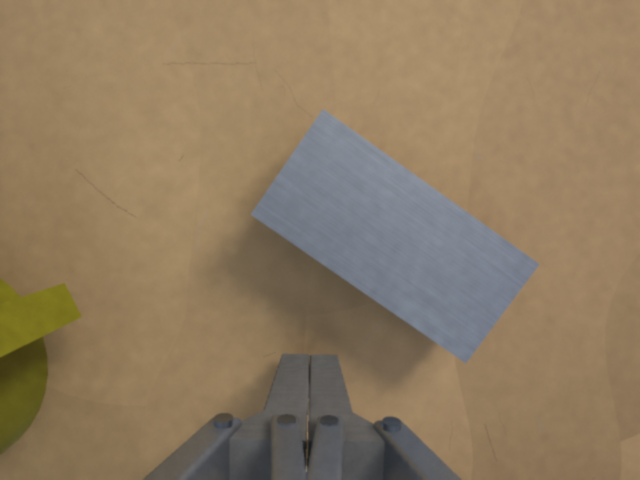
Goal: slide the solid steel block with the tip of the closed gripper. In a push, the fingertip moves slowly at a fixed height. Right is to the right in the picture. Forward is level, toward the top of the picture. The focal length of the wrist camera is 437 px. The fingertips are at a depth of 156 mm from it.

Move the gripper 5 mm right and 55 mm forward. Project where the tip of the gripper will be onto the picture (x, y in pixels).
(322, 214)

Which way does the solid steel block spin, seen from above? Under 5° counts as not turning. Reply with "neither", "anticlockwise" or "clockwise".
clockwise

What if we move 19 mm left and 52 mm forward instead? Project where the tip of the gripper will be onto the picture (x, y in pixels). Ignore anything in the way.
(255, 224)
